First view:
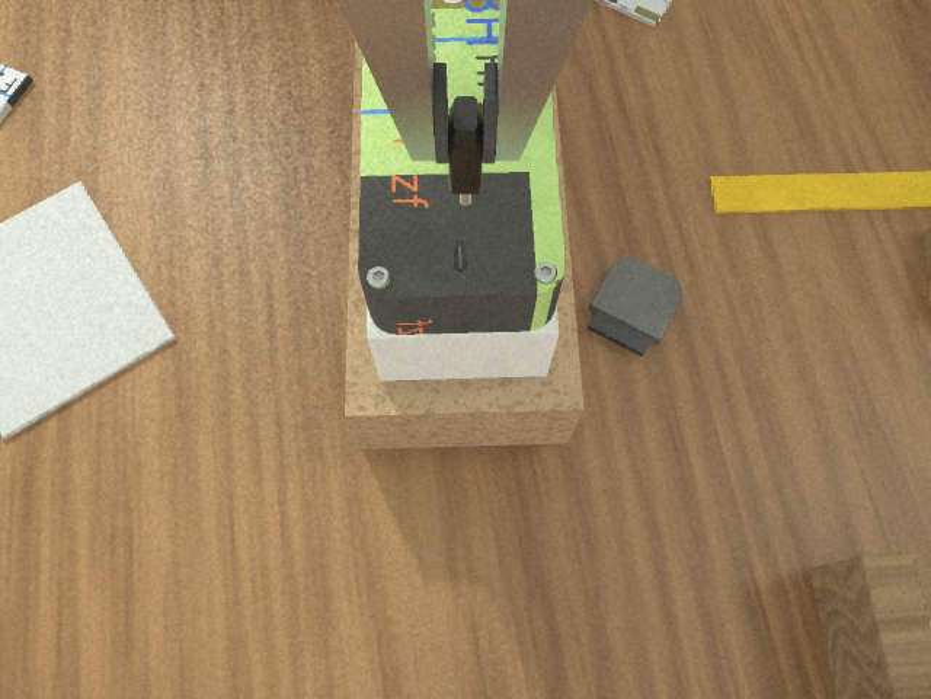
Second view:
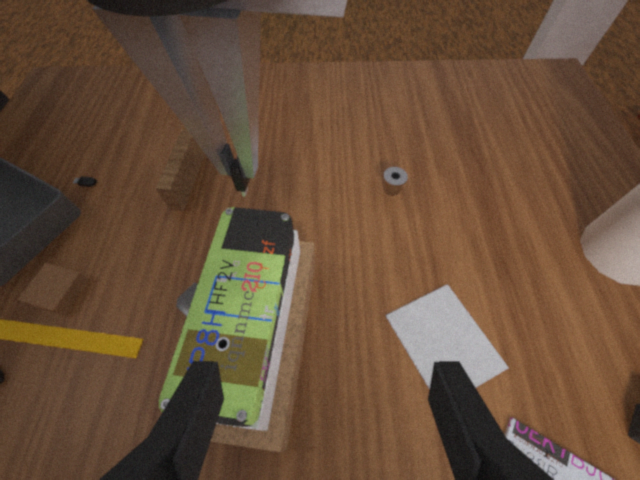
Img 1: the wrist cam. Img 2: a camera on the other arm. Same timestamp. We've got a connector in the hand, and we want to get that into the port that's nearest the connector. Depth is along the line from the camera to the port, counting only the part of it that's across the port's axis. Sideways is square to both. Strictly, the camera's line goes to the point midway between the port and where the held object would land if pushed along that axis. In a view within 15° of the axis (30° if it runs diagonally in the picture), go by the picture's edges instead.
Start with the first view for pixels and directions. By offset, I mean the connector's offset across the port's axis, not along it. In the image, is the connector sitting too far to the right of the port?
Yes
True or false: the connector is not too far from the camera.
True
